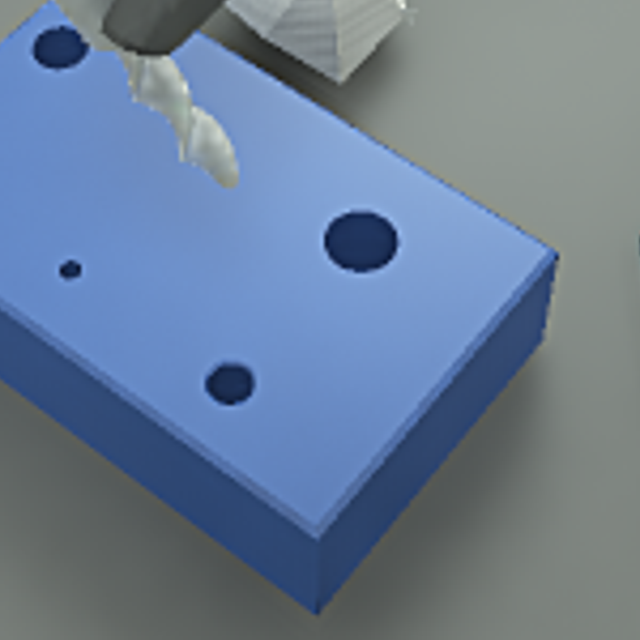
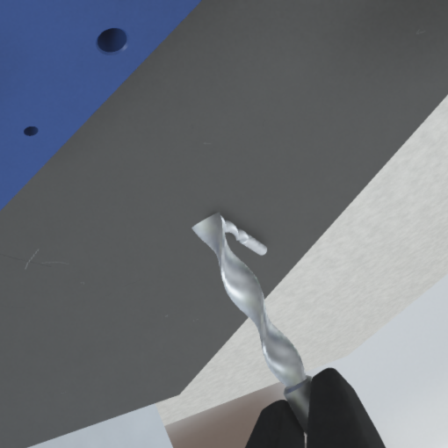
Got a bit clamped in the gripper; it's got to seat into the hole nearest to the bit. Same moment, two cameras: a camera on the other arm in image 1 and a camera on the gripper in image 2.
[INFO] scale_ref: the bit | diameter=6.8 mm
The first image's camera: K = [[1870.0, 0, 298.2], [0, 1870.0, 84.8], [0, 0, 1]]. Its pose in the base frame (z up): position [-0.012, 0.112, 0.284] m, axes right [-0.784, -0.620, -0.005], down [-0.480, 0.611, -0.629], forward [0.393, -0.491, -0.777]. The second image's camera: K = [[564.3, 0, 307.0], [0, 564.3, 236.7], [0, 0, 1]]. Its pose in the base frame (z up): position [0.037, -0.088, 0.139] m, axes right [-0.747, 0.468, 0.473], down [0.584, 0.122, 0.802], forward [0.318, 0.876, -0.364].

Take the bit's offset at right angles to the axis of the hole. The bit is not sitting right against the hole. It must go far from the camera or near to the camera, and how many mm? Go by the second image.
Far from the camera, by 0.7 mm.
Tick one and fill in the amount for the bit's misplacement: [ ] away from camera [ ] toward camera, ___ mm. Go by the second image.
Toward camera, 0.7 mm
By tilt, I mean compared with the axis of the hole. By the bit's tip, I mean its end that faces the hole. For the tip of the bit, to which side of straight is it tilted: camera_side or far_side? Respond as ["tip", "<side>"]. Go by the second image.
["tip", "camera_side"]
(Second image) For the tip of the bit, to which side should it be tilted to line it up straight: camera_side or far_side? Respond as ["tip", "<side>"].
["tip", "far_side"]
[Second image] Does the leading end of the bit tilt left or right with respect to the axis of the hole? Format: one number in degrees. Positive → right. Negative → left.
-2
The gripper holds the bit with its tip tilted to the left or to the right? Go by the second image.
The tip is tilted to the left.
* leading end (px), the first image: [221, 171]
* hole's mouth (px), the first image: [230, 382]
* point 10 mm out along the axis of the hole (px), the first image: [228, 349]
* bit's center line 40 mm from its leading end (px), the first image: [107, 20]
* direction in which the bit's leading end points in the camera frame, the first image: [0.29, 0.47, 0.83]
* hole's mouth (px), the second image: [113, 41]
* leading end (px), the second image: [205, 220]
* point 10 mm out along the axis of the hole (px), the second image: [127, 70]
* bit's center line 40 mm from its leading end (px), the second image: [300, 390]
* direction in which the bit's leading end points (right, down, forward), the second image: [-0.49, -0.87, 0.04]
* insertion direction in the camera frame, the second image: [-0.47, -0.80, 0.36]
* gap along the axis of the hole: 55.2 mm
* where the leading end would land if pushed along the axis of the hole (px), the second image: [112, 39]
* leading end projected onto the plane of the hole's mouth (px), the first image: [234, 381]
